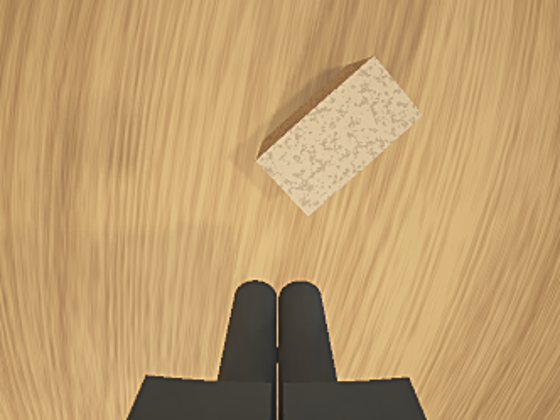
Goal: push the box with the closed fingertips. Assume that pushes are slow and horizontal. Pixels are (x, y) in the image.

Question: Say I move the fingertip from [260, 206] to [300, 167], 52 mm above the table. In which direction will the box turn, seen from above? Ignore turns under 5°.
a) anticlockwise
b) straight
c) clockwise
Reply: b
